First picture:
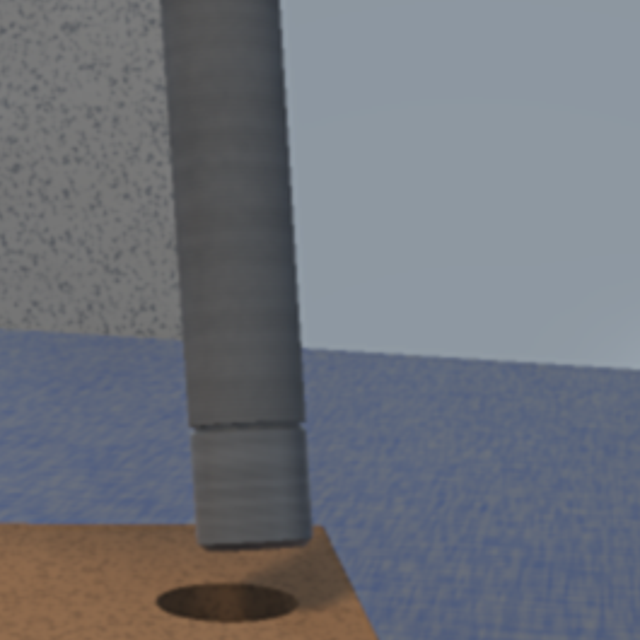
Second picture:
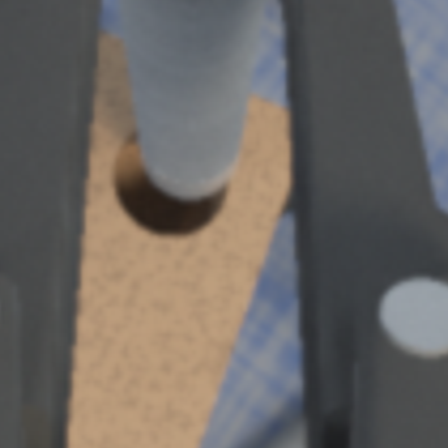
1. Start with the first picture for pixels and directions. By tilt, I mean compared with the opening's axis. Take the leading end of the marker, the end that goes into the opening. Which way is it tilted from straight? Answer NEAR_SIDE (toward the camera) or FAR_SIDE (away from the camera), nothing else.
NEAR_SIDE
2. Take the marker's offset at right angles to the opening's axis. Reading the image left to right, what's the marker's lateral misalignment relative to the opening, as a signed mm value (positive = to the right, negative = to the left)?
+3.3 mm
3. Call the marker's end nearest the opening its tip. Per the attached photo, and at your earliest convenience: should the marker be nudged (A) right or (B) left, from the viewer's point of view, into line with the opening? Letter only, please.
B
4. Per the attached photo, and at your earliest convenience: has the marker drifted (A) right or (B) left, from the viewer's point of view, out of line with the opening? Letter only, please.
A
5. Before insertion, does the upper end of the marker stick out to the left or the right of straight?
left
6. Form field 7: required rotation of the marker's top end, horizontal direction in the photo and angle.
Right, 4.6°
